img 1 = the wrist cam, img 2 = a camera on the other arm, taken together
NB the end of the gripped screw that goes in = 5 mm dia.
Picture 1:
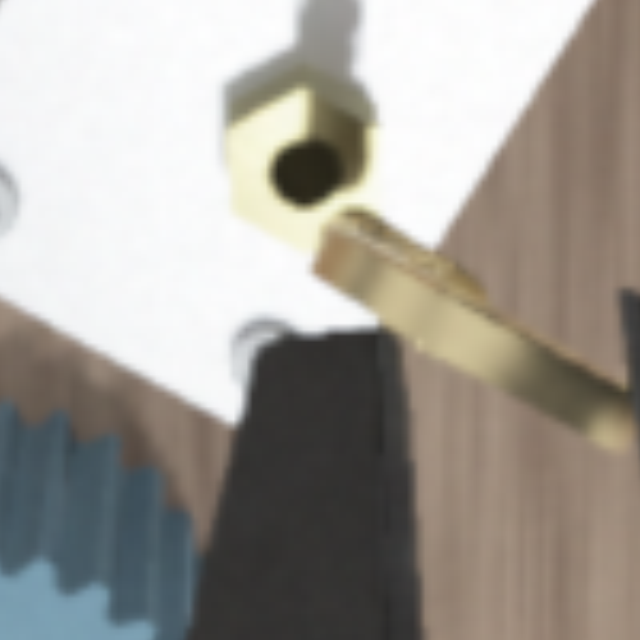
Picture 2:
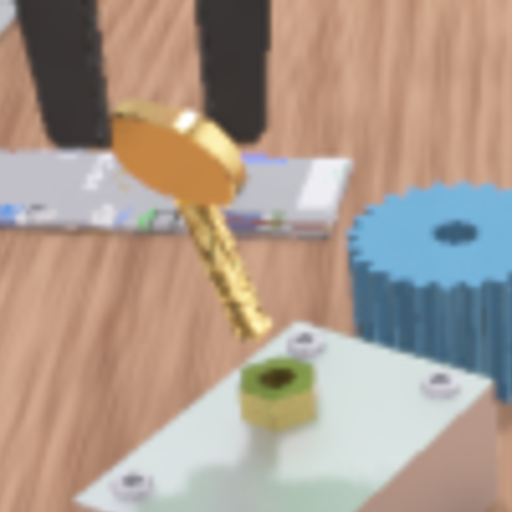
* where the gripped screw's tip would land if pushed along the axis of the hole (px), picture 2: (257, 371)
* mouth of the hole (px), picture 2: (277, 378)

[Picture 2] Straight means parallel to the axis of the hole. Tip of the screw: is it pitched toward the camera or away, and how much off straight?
Away, 14°

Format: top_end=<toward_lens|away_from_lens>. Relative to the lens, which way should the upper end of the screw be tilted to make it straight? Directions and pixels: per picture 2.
top_end=away_from_lens

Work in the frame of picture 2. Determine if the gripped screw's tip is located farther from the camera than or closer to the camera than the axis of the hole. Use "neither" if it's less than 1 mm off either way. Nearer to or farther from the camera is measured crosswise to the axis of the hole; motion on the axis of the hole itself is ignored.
farther
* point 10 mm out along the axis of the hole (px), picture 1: (310, 236)
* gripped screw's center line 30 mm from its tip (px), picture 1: (471, 330)
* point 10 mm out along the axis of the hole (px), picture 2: (268, 314)
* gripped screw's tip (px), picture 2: (251, 329)
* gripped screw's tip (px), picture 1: (353, 242)
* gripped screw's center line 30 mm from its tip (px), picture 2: (178, 163)
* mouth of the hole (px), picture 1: (305, 173)

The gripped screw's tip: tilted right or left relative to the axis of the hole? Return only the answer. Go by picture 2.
right

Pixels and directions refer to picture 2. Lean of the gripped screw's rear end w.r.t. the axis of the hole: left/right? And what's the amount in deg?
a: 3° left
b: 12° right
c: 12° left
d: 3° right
c
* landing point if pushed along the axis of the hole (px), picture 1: (349, 199)

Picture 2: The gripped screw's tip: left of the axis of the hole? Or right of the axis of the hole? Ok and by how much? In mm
left, 2.5 mm

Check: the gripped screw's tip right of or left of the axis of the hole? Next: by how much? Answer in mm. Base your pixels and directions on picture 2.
left, 2.5 mm

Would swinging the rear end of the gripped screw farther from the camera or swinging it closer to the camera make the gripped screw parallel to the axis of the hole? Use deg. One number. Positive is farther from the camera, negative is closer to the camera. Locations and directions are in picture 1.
14

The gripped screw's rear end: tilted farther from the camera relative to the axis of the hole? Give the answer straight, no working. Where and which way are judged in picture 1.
no
